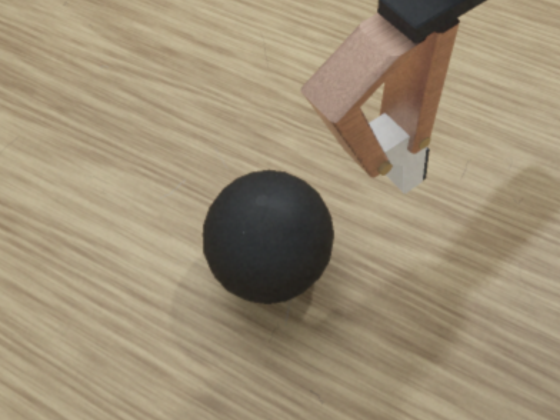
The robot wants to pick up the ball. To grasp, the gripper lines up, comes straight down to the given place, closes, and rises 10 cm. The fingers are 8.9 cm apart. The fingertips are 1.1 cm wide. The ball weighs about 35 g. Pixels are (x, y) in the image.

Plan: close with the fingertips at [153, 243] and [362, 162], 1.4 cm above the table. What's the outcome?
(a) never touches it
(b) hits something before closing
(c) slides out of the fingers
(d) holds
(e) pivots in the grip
c
